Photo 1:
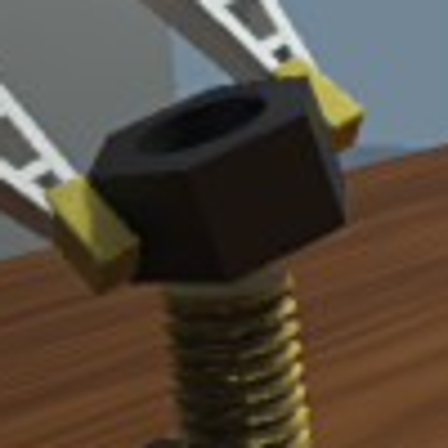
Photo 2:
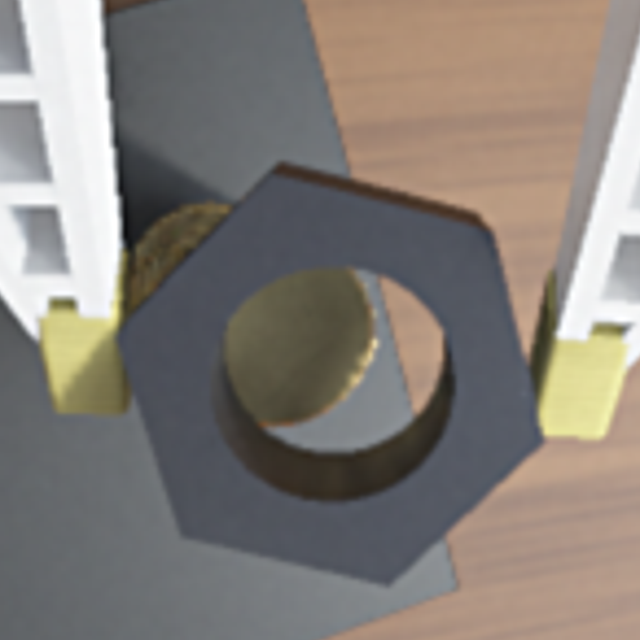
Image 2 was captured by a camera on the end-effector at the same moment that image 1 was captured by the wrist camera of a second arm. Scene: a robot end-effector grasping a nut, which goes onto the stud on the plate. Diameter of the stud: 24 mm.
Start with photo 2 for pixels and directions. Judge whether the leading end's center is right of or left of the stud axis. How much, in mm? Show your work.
Leading end at [334, 348], stud at [281, 334]
Gap along the axis ≈ 8.4 mm
Pushed straight on, it lands at [314, 335]
Its miss has a component of 33.2 px right
Scale that way ≈ 8.34 px/mm
Offset = 33.2 / 8.34 = 4.0 mm
=> Right, 4.0 mm

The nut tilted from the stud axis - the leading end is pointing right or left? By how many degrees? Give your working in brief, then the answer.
Leading end at [334, 348]
20 mm back along its center line: [332, 386]
If it were straight, that would be at [388, 385]
The difference has a component of 54.2 px left
At about 9.66 px/mm, that's 54.2 / 9.66 = 5.6 mm
Its rear end leans asin(5.6 / 20) = 16° that way, so its leading end points right
=> Right, 16°
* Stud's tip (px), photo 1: [225, 281]
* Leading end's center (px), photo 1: [238, 229]
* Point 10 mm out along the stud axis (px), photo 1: [218, 225]
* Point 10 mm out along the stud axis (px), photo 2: [303, 350]
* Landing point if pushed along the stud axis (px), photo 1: [244, 276]

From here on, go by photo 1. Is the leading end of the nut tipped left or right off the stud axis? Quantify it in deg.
Right, 13°

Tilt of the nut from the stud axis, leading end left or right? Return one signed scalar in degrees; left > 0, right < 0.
-13
